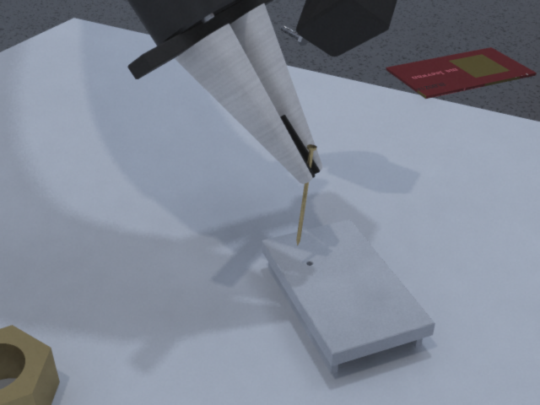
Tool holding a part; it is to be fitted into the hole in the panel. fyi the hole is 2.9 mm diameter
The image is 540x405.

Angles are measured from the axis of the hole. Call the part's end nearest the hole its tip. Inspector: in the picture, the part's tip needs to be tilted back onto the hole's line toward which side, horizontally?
Right
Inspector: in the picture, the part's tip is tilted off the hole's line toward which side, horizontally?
Left
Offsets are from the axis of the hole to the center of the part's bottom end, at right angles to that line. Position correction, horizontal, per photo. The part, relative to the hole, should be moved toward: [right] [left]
Right
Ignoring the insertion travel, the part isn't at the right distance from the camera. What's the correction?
Move it farther from the camera.
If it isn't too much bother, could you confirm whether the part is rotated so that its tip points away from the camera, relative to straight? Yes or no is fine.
No
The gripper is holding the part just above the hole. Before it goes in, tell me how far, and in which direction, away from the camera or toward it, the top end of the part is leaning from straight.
9 degrees, away from the camera
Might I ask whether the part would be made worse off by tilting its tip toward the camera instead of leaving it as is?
Yes
